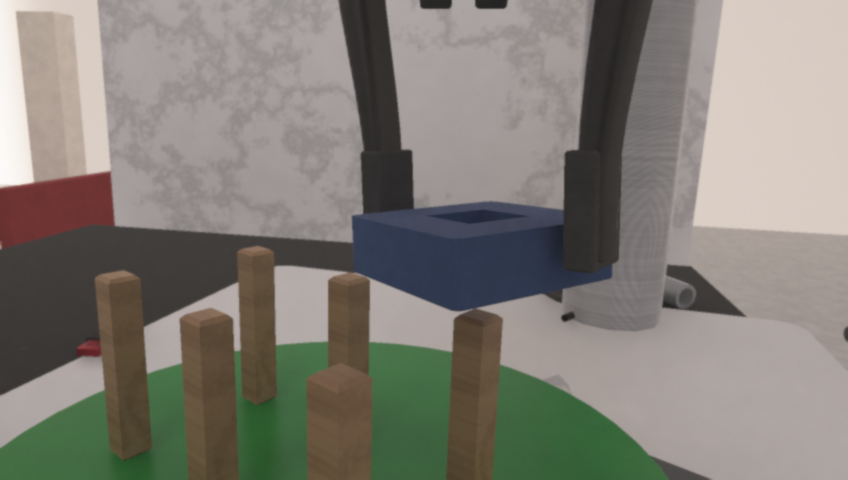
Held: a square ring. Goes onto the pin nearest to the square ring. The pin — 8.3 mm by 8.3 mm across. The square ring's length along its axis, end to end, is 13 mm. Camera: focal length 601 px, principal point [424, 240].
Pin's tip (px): [478, 314]
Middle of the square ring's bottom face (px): [477, 274]
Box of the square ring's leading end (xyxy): [351, 249, 616, 313]
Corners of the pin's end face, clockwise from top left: [460, 314], [475, 308], [497, 314], [482, 321]
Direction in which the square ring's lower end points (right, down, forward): [0.03, 0.98, 0.17]
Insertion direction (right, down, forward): [-0.04, 0.98, 0.22]
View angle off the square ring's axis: 77°
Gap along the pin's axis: 11.7 mm
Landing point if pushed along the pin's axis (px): [474, 324]
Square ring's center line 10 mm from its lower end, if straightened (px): [479, 230]
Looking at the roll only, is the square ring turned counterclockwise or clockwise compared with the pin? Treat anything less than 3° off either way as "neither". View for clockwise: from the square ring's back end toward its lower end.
Clockwise
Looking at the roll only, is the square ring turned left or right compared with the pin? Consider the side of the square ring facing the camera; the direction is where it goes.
Left
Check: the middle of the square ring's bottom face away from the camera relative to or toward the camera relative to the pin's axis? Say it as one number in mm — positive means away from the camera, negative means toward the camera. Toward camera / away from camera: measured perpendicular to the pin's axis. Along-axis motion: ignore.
-7.0
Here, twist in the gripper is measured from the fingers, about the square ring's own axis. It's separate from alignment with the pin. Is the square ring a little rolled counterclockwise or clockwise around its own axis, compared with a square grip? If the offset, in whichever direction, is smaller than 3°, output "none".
Clockwise
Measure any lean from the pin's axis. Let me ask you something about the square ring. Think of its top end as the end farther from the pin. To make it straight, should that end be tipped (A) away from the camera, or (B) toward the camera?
B
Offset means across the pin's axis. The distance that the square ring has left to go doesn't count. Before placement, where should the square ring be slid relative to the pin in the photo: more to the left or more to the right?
It should be slid more to the right.
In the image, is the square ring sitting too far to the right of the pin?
No
